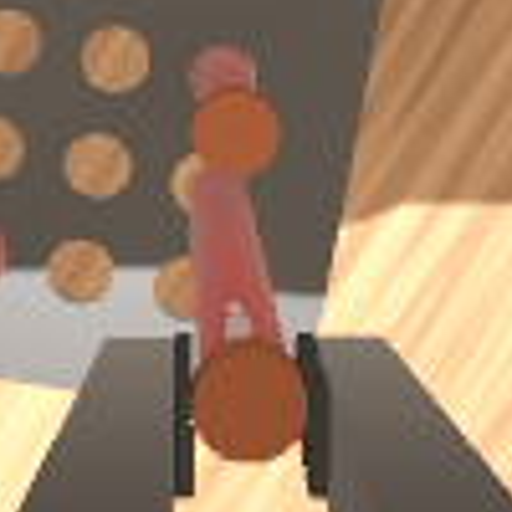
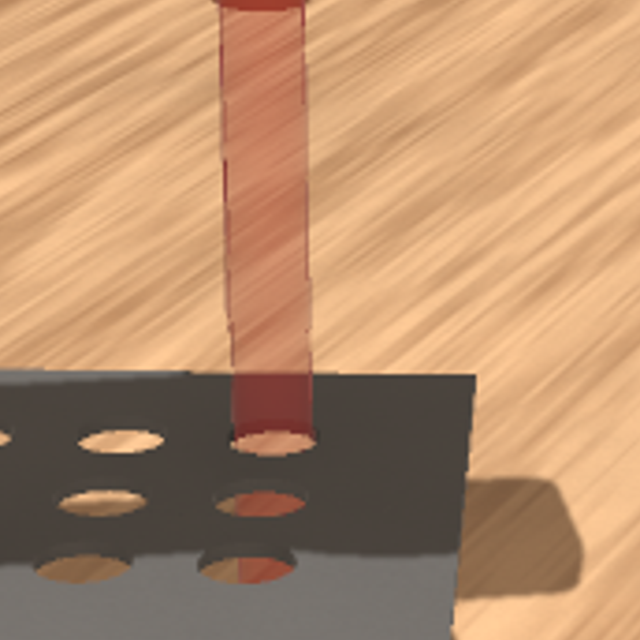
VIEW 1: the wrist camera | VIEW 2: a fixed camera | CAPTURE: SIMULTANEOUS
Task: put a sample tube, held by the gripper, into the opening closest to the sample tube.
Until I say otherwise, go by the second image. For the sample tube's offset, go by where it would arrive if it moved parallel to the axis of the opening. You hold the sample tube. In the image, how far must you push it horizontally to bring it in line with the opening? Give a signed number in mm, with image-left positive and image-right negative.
+1.2 mm

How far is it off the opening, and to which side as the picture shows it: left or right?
1.2 mm to the right

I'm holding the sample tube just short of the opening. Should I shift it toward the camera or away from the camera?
I should shift it toward the camera.
